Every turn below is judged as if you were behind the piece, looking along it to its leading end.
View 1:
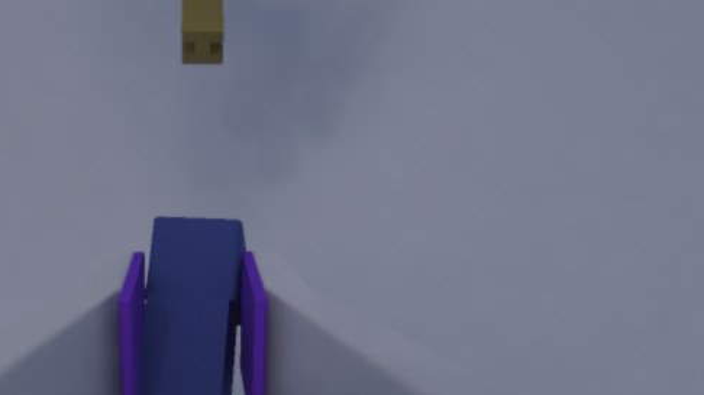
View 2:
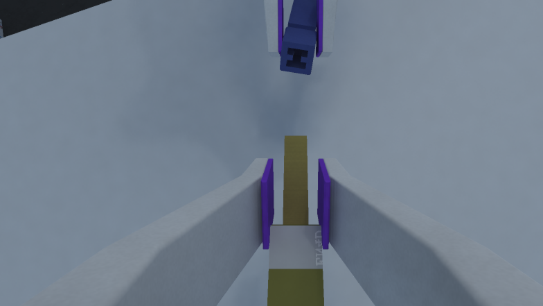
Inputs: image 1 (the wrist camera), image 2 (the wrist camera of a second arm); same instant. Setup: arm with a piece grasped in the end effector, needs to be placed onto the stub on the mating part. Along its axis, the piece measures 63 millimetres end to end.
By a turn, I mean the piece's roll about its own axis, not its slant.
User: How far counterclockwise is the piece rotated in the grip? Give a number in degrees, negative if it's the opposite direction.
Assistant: 6.8
